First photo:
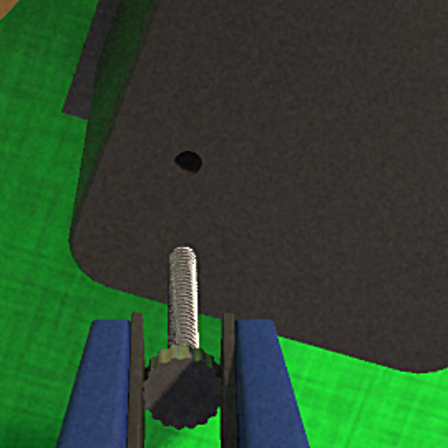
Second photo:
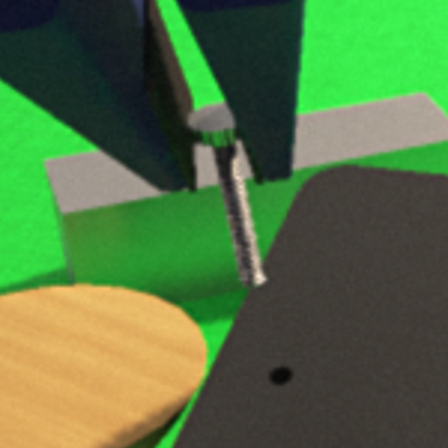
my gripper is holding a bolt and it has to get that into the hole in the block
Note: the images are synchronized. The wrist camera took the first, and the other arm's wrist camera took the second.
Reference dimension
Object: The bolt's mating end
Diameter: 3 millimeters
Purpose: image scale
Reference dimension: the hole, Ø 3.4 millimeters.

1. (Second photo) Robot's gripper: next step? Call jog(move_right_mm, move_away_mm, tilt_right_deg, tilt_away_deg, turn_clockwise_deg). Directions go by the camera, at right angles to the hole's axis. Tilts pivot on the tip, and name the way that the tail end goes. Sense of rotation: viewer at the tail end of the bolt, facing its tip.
jog(0.5, 0.0, -2, -8, 0)
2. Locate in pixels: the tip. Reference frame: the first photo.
[182, 258]
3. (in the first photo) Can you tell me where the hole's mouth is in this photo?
[188, 163]
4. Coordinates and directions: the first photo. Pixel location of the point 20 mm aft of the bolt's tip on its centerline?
[182, 369]
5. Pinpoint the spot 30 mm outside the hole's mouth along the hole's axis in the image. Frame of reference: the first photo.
[186, 332]
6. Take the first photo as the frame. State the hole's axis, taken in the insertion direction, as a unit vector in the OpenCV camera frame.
[0.01, -0.38, 0.92]
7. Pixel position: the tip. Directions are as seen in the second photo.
[252, 281]
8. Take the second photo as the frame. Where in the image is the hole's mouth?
[281, 375]
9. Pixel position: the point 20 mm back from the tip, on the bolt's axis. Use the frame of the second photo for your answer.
[223, 143]
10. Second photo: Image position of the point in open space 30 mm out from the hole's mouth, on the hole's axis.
[238, 210]
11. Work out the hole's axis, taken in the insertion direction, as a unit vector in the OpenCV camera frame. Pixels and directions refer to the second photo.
[0.07, 0.67, 0.74]
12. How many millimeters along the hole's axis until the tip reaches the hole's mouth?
18.3 mm
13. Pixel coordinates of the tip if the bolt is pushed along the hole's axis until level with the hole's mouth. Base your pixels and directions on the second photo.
[277, 376]
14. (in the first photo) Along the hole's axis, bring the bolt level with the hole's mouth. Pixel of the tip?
[184, 163]
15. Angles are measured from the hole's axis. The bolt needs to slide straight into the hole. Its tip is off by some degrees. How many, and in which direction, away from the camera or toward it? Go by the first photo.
8.3 degrees, away from the camera.
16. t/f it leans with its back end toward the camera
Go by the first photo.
true
